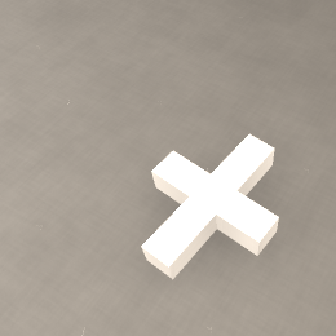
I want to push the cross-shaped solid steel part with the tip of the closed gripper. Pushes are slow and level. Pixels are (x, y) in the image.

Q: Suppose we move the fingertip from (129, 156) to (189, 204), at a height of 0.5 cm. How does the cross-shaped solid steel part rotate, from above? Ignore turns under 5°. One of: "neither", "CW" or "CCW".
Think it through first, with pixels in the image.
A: In the image, it goes mostly right.
The center of mass is at (213, 201). Projected to the push's height, it's at (214, 206).
The push's line passes below the center of mass.
Pushing right, below the center of mass, turns it counterclockwise.
Answer: CCW
